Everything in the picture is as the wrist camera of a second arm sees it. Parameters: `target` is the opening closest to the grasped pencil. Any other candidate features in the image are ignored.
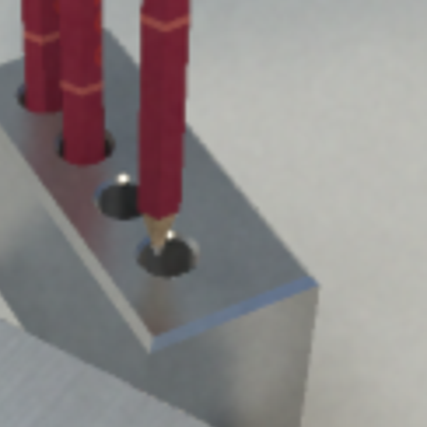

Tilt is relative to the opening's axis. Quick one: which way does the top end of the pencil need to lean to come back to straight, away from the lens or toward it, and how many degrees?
Away from the lens, 5.5°
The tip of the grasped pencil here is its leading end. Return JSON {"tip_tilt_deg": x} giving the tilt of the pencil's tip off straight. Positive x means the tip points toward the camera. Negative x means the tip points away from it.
{"tip_tilt_deg": -5.5}
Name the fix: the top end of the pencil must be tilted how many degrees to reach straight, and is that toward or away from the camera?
5.5 degrees away from the camera
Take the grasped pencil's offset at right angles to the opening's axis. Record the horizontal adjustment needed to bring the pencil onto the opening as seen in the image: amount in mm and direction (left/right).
2 mm right
